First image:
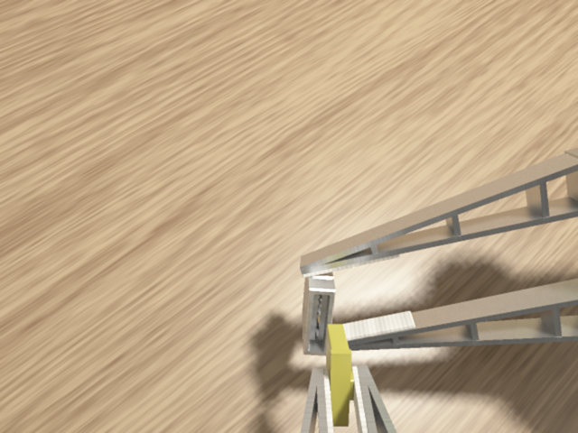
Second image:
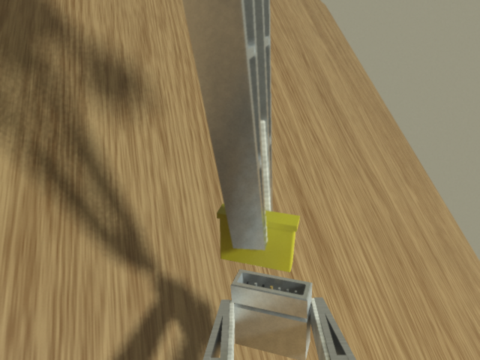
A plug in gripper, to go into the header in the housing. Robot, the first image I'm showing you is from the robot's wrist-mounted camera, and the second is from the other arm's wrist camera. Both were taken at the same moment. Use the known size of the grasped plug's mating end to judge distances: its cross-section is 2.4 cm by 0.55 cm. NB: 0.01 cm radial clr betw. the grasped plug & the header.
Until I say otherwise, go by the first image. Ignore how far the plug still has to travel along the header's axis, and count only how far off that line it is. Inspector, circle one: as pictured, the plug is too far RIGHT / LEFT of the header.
Right
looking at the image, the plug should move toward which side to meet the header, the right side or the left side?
the left side
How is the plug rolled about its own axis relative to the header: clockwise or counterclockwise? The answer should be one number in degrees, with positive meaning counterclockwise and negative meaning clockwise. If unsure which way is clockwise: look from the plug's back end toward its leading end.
+4
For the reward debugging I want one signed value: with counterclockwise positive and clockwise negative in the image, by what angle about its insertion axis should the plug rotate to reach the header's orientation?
-4°
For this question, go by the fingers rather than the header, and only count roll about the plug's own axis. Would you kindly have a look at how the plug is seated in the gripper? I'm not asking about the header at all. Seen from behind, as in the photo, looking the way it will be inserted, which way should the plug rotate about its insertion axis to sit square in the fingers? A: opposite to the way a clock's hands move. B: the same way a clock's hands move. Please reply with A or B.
A
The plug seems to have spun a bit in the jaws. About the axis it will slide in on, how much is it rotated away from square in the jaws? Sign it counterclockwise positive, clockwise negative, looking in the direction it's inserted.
-3°
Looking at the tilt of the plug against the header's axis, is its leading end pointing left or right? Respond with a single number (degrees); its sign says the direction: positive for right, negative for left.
-1
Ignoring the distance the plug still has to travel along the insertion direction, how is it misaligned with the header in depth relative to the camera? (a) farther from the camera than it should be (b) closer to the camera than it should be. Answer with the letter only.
a
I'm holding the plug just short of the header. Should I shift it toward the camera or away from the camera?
I should shift it toward the camera.
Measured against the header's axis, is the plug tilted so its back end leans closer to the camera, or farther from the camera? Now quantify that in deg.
4° closer
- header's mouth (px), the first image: x=319, y=323
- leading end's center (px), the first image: x=334, y=355
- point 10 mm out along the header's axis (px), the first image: x=320, y=340
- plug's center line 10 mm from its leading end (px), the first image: x=337, y=373
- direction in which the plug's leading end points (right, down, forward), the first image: [0.00, -0.27, 0.96]
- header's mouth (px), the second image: x=271, y=283
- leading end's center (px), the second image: x=256, y=260
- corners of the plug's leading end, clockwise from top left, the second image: x=224, y=249, x=292, y=262, x=290, y=273, x=219, y=259
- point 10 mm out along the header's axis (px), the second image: x=270, y=261
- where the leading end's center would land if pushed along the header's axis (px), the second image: x=257, y=290
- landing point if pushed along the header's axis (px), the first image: x=331, y=333
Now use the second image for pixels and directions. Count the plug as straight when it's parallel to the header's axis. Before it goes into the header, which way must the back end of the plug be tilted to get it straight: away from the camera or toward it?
The back end must be tilted 2° away from the camera.
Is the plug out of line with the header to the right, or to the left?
left
